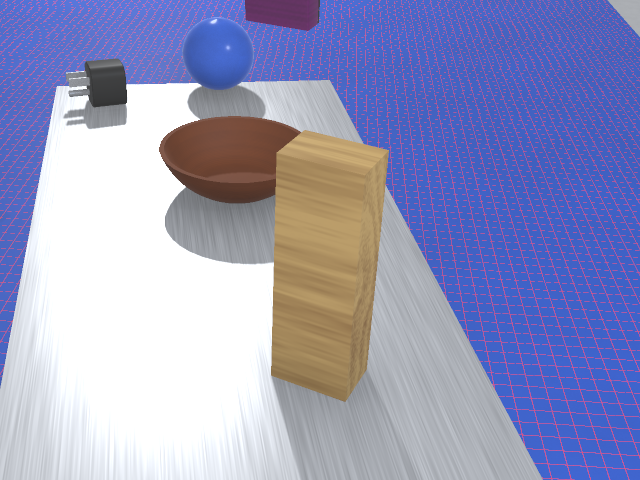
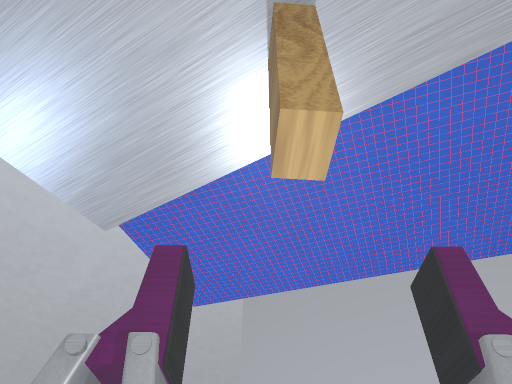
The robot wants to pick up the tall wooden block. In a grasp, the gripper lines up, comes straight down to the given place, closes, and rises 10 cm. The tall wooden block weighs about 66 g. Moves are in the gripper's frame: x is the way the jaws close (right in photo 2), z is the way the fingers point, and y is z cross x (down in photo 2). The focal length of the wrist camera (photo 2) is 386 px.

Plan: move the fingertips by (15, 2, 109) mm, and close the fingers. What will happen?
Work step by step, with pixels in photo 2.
Open fingertips: (249, 88) and (387, 88)
Their height above the table: 70 mm
Way in: clear.
The fingers overlap it by 44 mm from their tips.
Width at the pads: 30 mm
Once gripped, the pads press on it head-on.
Weight: about 66 g
Center of mass: (296, 80), 3 mm horizontally from the middle of where it's gripped
The pads can hold that.
Answer: It's held firmly, and lifts cleanly.

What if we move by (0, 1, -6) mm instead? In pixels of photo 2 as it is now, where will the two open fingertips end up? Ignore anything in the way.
(189, 285) and (424, 287)

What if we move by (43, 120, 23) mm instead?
(297, 350) and (420, 351)

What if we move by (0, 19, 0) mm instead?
(198, 298) and (402, 299)

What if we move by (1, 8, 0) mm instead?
(197, 280) and (415, 281)
